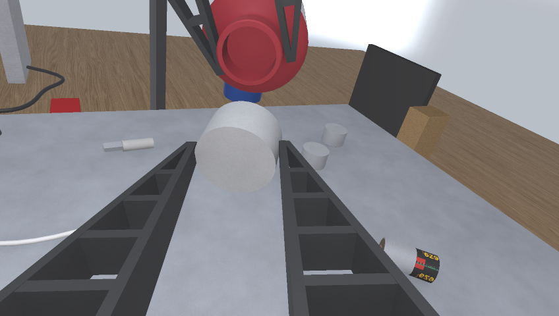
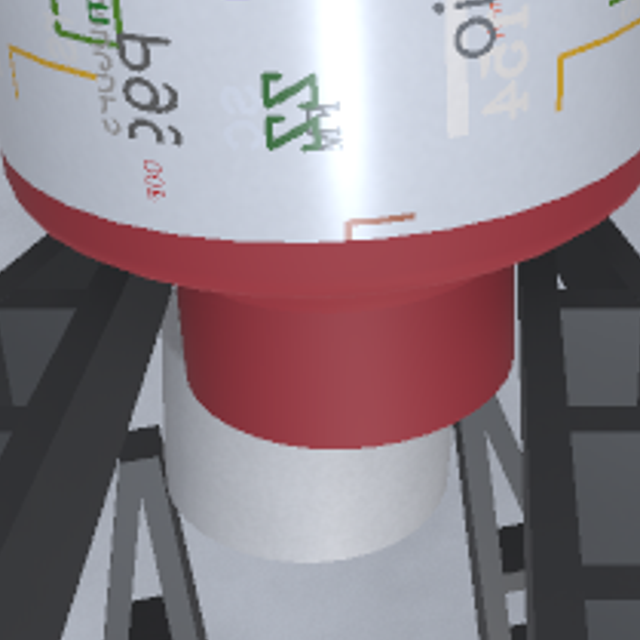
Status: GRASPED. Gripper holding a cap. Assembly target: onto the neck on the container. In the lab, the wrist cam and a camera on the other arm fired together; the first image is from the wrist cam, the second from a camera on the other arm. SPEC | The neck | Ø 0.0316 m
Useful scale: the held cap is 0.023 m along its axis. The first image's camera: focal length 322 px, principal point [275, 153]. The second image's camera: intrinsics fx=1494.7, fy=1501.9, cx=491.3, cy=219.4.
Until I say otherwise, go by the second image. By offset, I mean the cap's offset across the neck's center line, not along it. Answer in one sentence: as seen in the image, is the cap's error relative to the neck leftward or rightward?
Its error is leftward.
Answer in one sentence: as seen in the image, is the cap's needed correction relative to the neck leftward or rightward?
Its needed correction is rightward.
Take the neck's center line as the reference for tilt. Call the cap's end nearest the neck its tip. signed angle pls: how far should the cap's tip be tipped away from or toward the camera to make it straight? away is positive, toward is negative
+3.6°
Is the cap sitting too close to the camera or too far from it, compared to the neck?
Too far
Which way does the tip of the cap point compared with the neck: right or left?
Right
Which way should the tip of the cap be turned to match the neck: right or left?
Left
